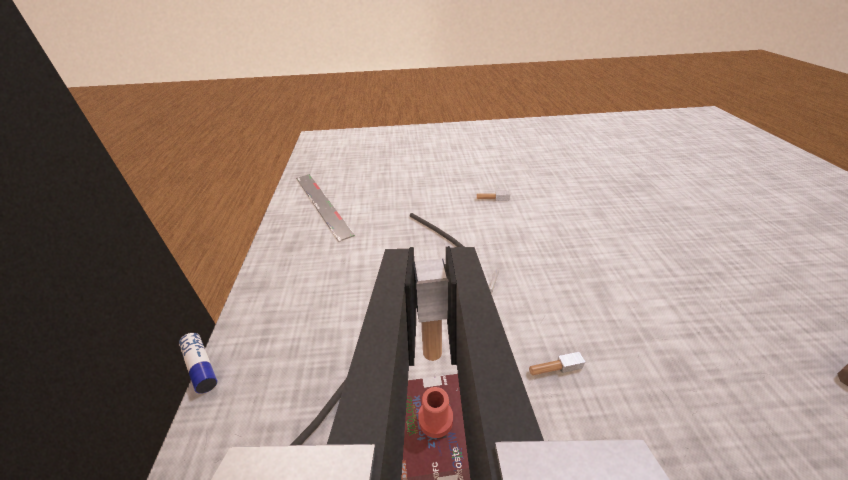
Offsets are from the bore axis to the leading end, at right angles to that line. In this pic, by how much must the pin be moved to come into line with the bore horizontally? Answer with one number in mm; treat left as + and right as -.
-0.7 mm

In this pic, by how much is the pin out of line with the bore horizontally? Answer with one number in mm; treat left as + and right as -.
+0.7 mm

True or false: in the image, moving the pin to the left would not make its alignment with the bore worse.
False
